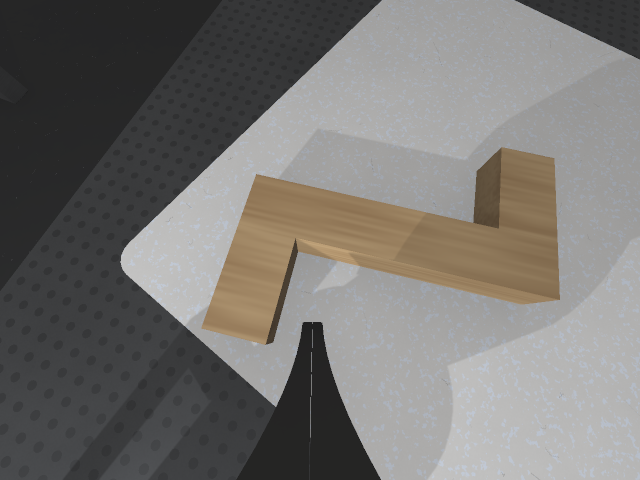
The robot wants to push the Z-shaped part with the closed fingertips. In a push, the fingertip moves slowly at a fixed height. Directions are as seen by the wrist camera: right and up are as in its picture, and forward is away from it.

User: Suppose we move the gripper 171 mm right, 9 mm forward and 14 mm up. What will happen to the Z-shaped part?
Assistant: It slides along with almost no turn.
